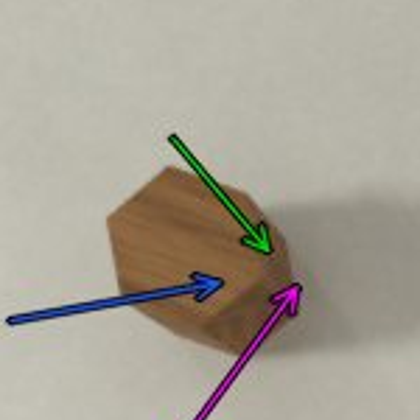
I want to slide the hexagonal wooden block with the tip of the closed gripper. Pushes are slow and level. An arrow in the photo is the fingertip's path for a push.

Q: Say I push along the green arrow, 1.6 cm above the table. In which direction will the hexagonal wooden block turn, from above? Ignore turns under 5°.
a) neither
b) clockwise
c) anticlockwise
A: b
